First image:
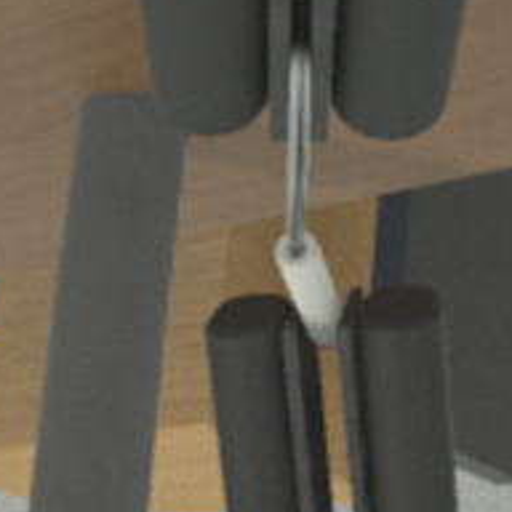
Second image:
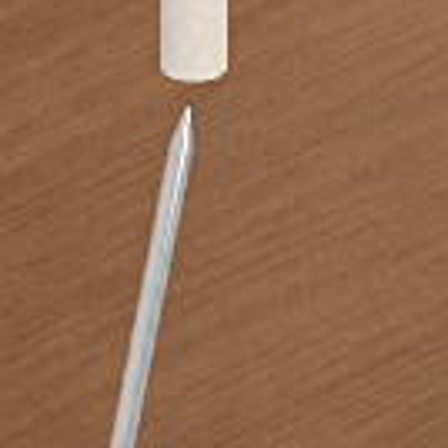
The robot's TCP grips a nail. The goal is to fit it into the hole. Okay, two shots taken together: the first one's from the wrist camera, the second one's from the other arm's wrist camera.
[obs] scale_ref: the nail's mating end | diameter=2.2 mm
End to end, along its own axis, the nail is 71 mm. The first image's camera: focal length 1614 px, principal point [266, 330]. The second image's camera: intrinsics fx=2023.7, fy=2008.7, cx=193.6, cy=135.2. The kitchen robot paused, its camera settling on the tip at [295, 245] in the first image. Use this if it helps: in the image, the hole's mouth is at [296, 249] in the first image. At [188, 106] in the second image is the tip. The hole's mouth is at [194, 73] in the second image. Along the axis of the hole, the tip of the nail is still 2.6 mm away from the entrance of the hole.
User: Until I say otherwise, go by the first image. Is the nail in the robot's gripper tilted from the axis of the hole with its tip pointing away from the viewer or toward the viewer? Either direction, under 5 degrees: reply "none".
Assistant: none

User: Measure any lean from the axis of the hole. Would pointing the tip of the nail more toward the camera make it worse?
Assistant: No

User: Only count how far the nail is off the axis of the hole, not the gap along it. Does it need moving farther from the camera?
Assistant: Yes.

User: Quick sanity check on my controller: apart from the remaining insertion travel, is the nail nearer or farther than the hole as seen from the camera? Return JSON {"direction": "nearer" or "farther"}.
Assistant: {"direction": "nearer"}

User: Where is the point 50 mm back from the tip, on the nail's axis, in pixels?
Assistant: [301, 12]

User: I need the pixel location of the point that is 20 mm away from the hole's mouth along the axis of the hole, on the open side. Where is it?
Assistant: [265, 172]

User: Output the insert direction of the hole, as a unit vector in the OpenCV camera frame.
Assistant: [0.19, 0.38, 0.91]

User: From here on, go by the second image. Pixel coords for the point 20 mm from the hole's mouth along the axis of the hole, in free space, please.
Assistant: [194, 301]

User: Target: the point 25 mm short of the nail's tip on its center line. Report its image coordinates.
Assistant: [134, 382]

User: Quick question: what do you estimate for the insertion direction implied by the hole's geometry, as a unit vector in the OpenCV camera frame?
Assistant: [0.00, -0.95, -0.32]

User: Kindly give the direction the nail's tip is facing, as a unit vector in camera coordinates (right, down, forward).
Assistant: [0.18, -0.93, -0.32]

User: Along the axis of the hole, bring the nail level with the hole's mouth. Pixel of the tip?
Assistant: [188, 75]

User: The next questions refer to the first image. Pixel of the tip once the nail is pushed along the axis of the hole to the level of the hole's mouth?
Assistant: [299, 254]
